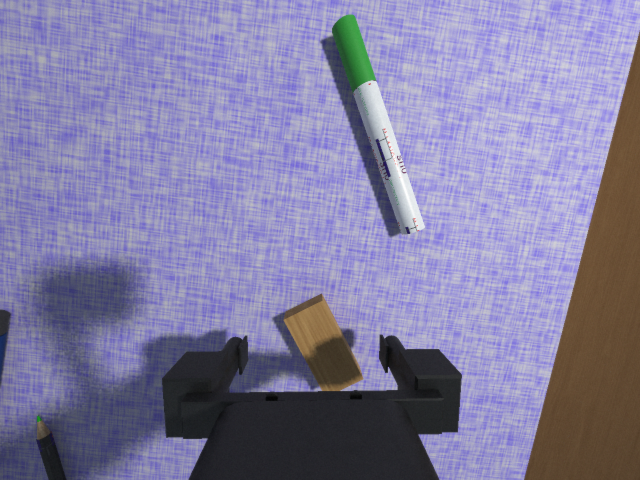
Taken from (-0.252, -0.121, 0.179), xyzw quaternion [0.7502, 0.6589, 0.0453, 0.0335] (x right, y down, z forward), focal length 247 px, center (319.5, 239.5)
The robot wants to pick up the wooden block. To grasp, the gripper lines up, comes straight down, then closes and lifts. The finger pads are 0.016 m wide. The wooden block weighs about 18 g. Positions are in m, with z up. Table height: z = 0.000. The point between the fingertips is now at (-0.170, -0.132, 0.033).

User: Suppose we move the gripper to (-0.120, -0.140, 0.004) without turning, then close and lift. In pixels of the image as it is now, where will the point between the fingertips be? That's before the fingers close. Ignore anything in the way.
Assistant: (312, 388)

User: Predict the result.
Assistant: A finger catches its edge, and pushes it aside.

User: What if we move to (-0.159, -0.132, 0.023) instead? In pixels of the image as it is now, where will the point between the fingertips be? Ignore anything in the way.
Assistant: (316, 354)

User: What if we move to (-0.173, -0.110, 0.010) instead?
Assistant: (343, 321)

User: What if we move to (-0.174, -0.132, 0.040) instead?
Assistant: (313, 346)

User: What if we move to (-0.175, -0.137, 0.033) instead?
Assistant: (304, 340)

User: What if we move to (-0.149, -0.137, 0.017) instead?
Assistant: (311, 362)

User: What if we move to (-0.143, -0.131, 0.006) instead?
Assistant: (319, 360)

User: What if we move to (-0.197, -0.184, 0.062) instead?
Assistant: (202, 340)
